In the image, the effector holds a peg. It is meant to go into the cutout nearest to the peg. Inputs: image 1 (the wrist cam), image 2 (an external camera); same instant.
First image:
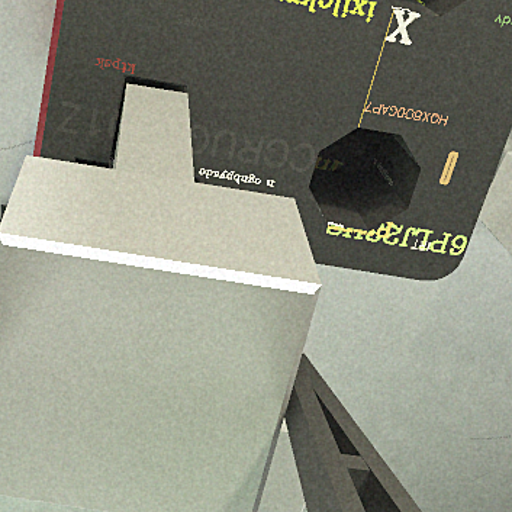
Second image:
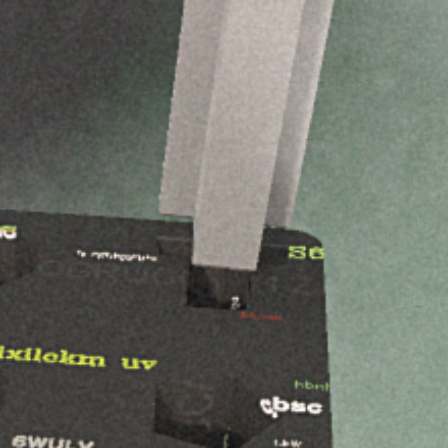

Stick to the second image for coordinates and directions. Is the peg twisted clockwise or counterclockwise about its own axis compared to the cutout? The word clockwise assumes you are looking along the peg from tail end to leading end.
Counterclockwise
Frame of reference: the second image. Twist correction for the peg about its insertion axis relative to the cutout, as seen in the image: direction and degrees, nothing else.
clockwise 2°
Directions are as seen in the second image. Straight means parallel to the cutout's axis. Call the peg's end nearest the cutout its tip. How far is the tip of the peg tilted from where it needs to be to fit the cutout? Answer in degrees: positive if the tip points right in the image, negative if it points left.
-3°
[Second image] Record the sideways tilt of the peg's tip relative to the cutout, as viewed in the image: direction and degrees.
Left, 3°
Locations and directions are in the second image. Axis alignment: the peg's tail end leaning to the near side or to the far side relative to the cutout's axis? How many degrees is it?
Far side, 1°
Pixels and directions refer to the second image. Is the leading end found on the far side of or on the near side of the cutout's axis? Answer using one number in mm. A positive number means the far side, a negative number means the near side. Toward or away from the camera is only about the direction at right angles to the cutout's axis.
-1.7
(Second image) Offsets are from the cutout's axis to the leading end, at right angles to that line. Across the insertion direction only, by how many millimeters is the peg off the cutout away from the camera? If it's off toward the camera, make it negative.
-1.7 mm
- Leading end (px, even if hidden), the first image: [146, 149]
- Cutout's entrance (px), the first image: [142, 143]
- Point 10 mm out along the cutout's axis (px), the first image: [144, 157]
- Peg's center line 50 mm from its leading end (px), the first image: [141, 244]
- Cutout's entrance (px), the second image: [219, 273]
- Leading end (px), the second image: [223, 238]
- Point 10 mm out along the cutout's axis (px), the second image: [223, 233]
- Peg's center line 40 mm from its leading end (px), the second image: [252, 59]
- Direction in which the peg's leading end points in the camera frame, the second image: [-0.06, 0.78, 0.62]
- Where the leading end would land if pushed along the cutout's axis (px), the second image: [219, 277]
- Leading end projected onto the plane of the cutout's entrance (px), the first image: [144, 136]
